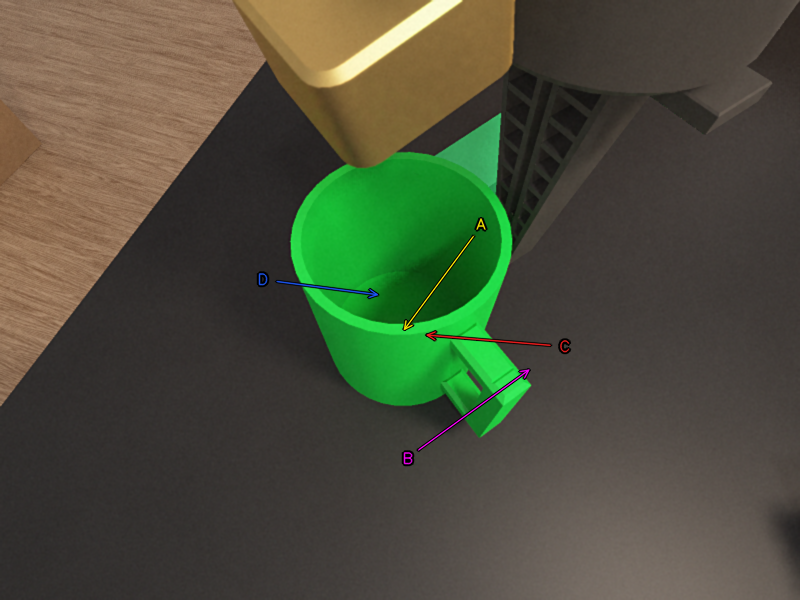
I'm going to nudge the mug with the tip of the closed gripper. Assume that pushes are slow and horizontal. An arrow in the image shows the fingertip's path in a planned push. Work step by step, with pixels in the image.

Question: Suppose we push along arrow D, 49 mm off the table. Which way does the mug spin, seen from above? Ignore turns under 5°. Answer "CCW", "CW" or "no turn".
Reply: Center of mass: (410, 309)
Path: (276, 281) to (377, 294)
The line of the push goes through the center of mass.
That leaves almost no lever to turn it.
Answer: no turn
